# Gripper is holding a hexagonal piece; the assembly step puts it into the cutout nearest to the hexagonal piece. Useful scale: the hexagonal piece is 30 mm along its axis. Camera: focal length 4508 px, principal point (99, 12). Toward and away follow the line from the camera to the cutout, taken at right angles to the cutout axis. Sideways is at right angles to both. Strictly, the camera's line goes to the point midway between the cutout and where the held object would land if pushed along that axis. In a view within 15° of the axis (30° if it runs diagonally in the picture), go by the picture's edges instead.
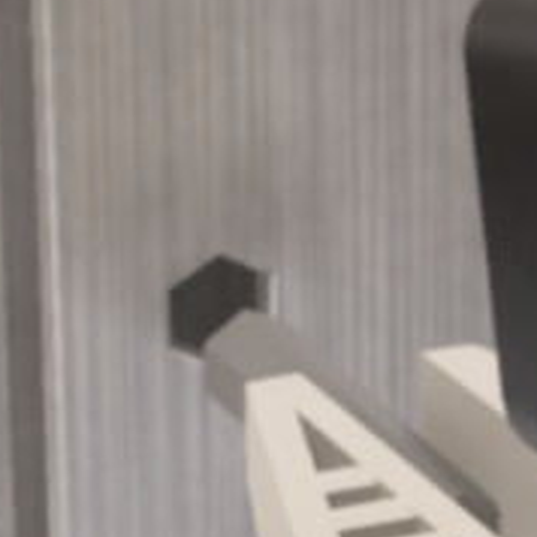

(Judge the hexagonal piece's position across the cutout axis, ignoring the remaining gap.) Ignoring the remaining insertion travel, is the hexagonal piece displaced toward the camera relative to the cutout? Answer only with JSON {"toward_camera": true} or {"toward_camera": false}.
{"toward_camera": false}

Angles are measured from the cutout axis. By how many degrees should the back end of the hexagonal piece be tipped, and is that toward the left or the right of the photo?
5.4°, toward the left.

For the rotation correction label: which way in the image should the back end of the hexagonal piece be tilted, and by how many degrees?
Left, 5.4°

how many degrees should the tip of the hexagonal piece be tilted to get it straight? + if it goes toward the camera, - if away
-11.3°

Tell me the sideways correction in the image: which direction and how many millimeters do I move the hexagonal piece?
Right, 1 mm

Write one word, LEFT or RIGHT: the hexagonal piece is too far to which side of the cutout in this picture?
LEFT

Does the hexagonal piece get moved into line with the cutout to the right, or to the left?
right
